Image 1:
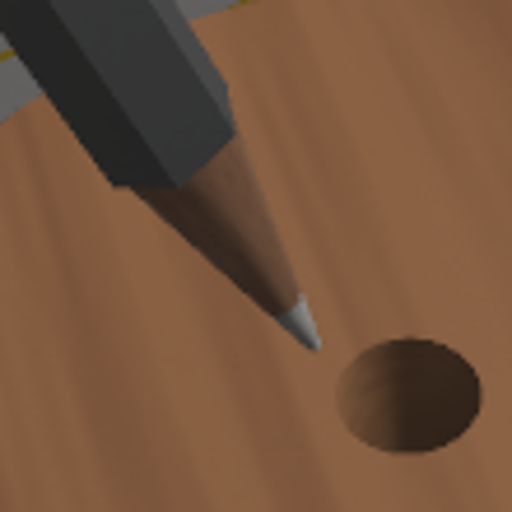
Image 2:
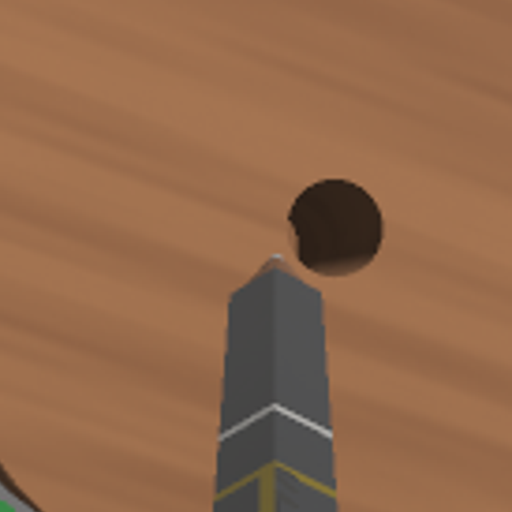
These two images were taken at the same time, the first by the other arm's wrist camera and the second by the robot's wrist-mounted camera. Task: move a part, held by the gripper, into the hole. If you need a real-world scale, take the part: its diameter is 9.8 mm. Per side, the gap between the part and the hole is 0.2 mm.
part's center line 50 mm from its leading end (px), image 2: (276, 406)
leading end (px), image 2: (276, 257)
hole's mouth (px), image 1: (408, 395)

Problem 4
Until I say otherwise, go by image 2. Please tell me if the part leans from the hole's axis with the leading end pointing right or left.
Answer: right
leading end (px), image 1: (314, 346)
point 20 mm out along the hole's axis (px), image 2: (380, 217)

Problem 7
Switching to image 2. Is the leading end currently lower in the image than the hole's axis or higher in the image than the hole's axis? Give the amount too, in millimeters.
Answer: lower, 3.2 mm

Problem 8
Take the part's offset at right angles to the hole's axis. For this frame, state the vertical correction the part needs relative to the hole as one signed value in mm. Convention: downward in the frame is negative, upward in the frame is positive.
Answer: +3.2 mm

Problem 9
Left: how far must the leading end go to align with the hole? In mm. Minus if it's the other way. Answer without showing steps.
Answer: -6.5

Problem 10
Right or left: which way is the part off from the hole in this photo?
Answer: It's off to the left.
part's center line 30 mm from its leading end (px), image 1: (121, 63)
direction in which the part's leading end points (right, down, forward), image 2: [0.00, -0.24, 0.97]
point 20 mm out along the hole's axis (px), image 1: (400, 199)
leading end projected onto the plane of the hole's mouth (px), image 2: (273, 258)
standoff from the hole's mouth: 1.6 mm
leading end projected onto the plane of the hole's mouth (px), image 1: (316, 360)
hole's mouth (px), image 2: (335, 228)

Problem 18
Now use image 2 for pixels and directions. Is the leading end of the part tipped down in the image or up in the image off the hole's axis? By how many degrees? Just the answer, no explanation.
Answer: up, 16°

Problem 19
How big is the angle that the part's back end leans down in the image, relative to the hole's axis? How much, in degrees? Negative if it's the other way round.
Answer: 16
